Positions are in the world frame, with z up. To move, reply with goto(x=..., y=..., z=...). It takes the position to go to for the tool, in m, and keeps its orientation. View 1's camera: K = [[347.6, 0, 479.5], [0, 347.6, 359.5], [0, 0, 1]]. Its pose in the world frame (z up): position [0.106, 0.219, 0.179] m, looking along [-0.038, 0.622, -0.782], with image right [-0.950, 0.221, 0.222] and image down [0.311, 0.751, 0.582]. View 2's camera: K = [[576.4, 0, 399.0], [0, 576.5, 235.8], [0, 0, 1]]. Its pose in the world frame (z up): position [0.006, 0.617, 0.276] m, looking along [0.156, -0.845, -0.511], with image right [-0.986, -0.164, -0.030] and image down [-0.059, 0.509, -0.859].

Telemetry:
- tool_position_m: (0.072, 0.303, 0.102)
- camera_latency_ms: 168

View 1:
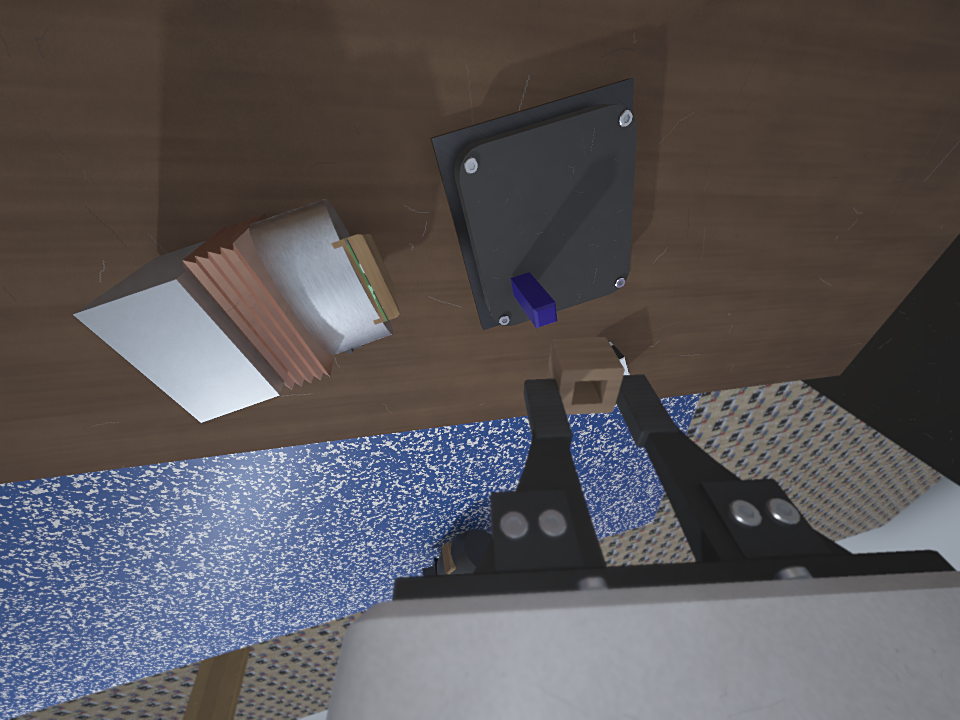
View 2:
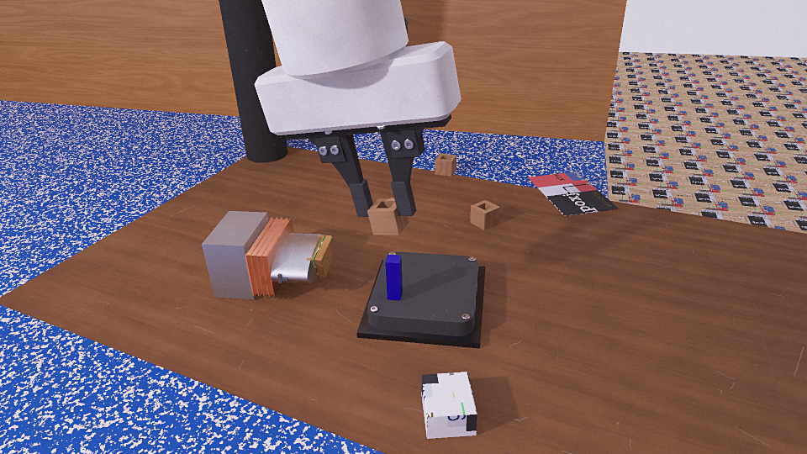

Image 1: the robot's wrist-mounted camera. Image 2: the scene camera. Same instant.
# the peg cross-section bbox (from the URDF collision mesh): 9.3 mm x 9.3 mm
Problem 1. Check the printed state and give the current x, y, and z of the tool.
(0.072, 0.303, 0.102)

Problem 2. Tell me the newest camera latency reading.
168 ms

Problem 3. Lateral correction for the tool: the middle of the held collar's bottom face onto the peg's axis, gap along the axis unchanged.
goto(x=0.072, y=0.299, z=0.102)
